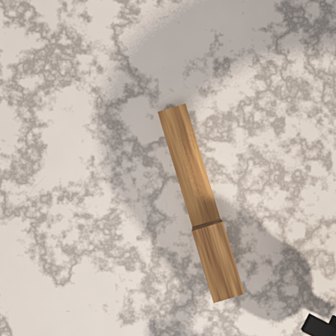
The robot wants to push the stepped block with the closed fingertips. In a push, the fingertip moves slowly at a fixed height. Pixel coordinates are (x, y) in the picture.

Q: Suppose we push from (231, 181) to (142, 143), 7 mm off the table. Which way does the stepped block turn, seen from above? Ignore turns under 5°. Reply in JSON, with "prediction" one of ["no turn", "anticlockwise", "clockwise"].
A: {"prediction": "anticlockwise"}
